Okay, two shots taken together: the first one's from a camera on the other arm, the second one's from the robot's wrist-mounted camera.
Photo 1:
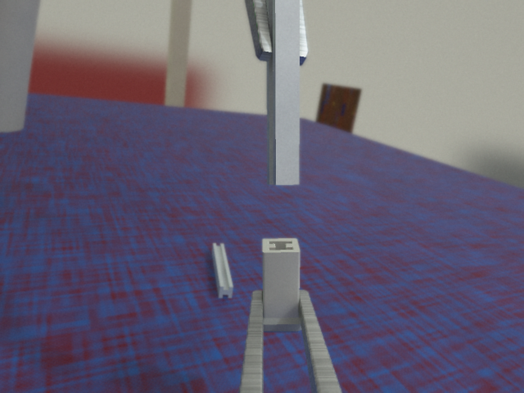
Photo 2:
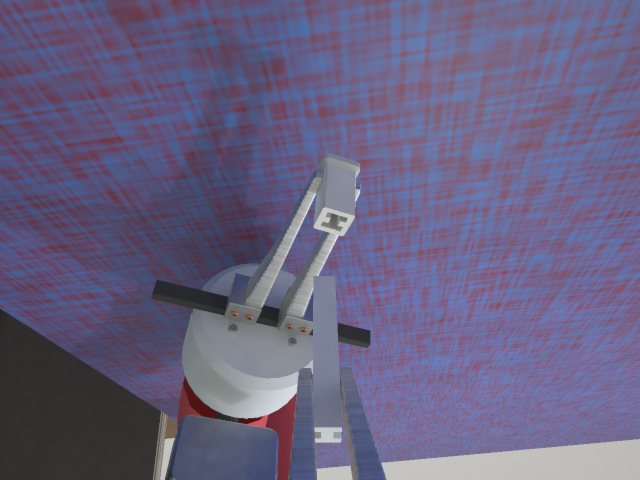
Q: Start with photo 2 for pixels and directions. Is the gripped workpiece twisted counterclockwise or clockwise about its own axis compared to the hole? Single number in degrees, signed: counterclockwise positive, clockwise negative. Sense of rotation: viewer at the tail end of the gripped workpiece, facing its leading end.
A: 19
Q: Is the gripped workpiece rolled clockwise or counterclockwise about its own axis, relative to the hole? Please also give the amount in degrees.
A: counterclockwise, 19 degrees
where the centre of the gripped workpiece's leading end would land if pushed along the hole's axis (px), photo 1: [282, 254]
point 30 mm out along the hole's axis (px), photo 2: [329, 290]
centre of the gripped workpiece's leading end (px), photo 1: [282, 184]
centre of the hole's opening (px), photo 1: [280, 245]
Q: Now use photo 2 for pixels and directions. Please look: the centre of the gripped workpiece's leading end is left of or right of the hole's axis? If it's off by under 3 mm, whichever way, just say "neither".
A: neither
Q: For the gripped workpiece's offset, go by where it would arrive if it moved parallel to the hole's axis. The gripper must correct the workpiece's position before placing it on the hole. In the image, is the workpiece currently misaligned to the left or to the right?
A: To the left
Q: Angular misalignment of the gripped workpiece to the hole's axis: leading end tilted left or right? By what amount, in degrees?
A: left, 4 degrees
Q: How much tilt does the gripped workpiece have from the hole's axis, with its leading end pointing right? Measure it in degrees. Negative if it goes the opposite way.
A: -4
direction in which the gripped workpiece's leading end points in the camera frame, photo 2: [-0.01, -0.64, 0.77]
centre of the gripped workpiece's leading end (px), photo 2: [324, 283]
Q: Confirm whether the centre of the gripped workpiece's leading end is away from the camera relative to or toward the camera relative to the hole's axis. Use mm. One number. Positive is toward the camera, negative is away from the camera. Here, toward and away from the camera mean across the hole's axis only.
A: -7.2
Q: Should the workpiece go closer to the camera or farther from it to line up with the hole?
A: Closer
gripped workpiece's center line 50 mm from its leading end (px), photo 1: [282, 12]
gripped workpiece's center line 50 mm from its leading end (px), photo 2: [326, 414]
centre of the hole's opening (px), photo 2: [333, 222]
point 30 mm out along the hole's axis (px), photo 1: [280, 155]
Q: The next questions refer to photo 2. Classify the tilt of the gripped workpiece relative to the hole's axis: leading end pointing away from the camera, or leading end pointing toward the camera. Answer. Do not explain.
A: away
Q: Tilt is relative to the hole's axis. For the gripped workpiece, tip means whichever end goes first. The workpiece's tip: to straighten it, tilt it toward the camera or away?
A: Toward, by 11°.
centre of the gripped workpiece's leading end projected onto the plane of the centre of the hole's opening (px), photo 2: [327, 234]
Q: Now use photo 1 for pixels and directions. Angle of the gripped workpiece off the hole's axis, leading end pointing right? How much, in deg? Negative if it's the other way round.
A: 0
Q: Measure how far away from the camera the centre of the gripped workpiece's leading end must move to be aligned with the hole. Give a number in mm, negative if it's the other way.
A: 7.5
